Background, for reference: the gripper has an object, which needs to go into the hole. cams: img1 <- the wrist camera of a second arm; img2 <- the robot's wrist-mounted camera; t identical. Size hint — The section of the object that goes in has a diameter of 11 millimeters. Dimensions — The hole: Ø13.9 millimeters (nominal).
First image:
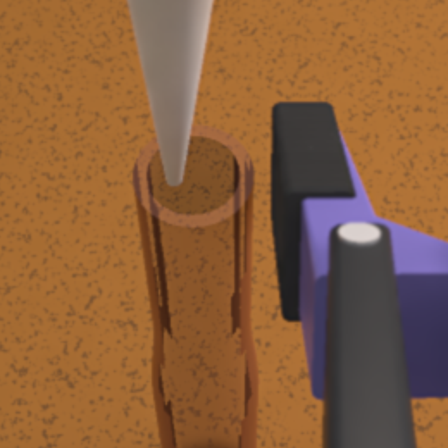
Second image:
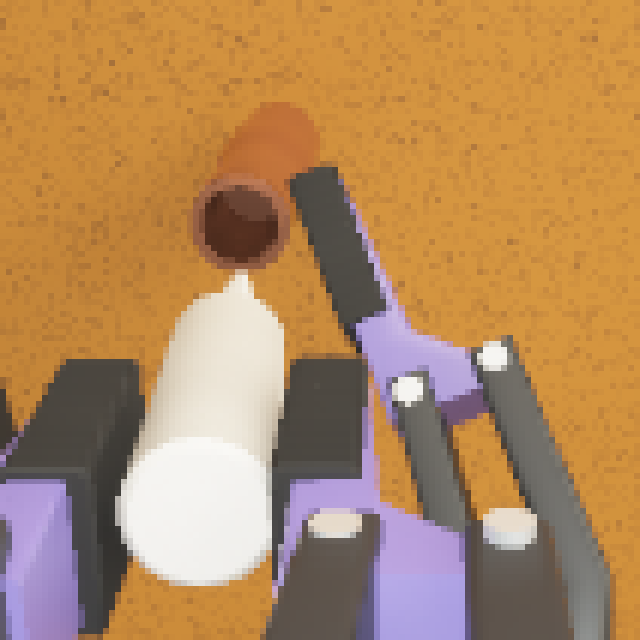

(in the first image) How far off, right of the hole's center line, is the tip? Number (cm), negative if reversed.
-0.28
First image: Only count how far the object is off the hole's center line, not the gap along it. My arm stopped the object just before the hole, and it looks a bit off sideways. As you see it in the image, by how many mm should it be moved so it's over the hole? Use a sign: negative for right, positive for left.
-2.8 mm
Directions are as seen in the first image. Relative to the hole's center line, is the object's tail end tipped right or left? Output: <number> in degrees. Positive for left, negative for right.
-1.8
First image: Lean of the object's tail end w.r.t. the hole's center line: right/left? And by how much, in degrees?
Right, 1.8 degrees
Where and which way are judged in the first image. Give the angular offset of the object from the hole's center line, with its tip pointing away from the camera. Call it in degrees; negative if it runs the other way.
1.4
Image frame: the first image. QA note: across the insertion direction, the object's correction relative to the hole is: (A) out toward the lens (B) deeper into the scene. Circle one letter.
B
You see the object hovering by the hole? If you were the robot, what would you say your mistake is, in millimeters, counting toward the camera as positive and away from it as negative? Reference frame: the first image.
+7.4 mm
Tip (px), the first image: (174, 179)
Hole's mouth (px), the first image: (193, 174)
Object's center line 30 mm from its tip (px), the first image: (171, 46)
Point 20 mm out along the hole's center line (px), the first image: (188, 94)
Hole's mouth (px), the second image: (240, 224)
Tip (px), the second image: (240, 278)
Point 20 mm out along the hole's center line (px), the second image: (231, 243)
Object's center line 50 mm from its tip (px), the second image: (228, 348)
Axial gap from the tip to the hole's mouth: 1.07 cm
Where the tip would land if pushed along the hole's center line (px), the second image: (245, 267)
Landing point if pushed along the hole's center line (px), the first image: (177, 218)
